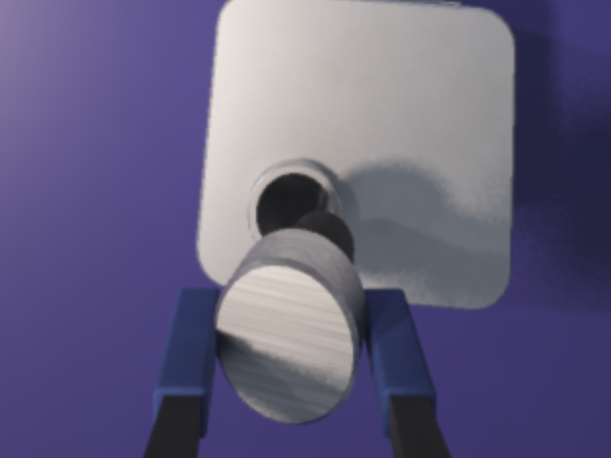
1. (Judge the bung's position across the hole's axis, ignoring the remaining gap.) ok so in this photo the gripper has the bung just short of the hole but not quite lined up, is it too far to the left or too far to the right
too far to the right
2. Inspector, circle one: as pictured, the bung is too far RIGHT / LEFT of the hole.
Right
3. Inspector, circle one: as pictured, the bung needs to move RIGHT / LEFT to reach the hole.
Left
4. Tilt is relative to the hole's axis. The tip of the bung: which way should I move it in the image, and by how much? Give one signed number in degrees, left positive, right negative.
15°
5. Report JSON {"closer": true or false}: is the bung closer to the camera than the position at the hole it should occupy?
{"closer": false}
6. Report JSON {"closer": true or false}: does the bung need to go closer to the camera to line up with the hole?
{"closer": true}
